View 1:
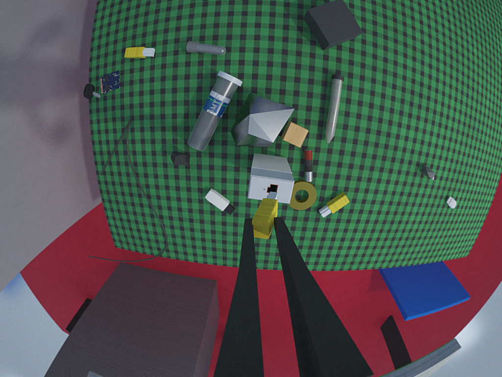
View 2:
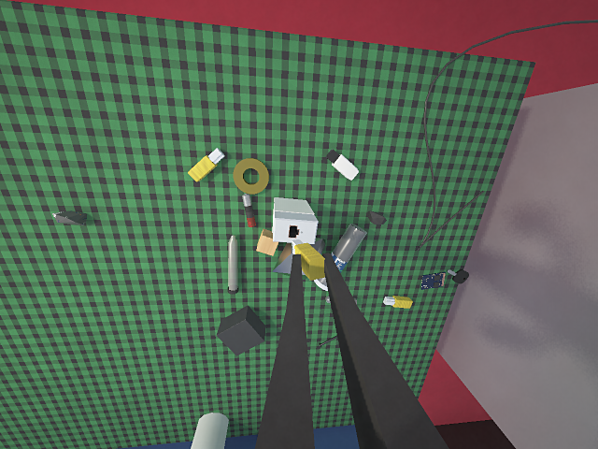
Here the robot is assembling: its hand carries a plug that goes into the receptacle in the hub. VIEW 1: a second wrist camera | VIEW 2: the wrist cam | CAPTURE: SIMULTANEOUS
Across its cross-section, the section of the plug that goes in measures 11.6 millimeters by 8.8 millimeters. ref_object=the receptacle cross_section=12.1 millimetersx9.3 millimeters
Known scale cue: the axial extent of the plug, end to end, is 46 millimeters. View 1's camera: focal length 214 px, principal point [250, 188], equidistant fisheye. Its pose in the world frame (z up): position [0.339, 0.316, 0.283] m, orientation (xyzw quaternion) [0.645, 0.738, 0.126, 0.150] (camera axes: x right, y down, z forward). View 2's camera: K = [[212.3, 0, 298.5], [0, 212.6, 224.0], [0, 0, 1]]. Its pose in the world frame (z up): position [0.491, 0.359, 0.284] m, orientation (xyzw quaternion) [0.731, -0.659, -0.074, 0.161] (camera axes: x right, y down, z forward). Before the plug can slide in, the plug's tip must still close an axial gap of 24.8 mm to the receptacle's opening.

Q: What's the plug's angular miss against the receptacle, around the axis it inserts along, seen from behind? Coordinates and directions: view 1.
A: 8 degrees counterclockwise
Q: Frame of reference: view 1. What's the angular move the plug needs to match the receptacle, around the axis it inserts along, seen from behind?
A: 8 degrees clockwise
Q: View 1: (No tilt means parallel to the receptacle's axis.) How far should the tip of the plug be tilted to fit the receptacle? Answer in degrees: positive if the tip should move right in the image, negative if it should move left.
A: -14°
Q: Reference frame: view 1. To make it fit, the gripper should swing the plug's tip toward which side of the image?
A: Left
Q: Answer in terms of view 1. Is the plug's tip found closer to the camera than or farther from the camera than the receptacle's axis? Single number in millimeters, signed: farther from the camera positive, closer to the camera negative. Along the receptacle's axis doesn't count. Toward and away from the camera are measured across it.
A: -4
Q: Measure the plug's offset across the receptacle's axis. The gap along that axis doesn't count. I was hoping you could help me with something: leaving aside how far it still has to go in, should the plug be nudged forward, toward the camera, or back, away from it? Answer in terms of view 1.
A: back
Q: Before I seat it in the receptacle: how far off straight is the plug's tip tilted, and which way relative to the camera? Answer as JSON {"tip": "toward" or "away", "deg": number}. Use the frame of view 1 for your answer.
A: {"tip": "toward", "deg": 2}
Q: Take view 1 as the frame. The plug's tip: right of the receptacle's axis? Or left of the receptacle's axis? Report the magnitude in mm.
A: 0 mm
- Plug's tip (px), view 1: [273, 197]
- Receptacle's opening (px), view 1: [273, 190]
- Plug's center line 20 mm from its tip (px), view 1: [268, 209]
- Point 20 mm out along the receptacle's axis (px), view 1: [274, 199]
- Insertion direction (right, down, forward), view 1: [0.06, -0.38, 0.92]
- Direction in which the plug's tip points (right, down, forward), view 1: [0.29, -0.43, 0.86]
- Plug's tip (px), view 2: [295, 245]
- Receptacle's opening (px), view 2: [292, 231]
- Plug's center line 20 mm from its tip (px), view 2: [303, 254]
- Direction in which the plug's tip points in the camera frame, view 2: [-0.33, -0.25, 0.91]
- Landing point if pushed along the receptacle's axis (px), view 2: [293, 235]
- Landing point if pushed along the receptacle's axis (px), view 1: [272, 187]
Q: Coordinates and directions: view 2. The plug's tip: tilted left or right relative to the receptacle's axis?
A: Left
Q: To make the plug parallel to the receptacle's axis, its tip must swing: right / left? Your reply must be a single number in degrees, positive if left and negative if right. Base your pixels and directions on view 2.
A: -14
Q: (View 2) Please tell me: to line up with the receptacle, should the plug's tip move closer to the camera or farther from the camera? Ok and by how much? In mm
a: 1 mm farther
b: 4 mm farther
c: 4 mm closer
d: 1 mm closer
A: c
